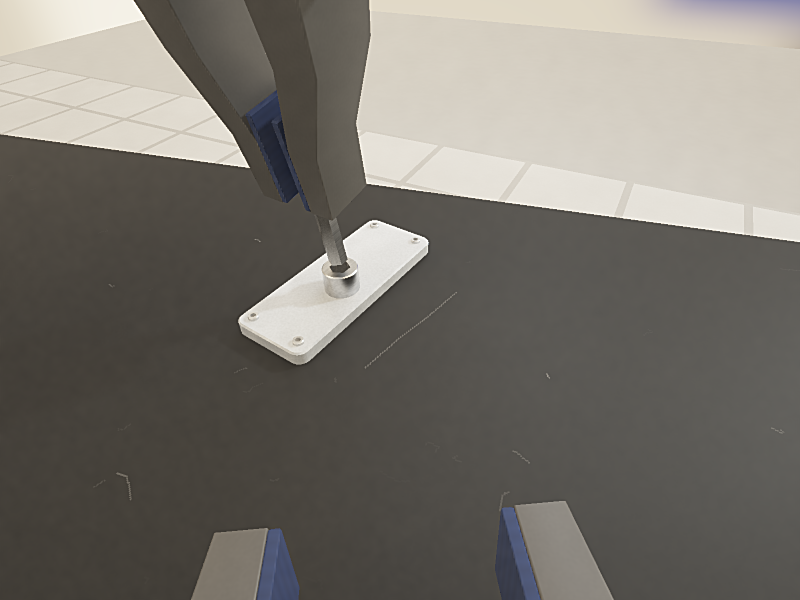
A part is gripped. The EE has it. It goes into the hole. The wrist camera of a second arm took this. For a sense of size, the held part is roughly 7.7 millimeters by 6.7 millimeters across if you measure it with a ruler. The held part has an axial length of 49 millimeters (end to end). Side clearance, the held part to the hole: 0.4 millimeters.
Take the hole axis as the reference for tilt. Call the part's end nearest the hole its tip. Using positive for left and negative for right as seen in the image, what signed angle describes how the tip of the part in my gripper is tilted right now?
-8°
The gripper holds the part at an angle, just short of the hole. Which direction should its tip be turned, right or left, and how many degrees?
Left, 8 degrees
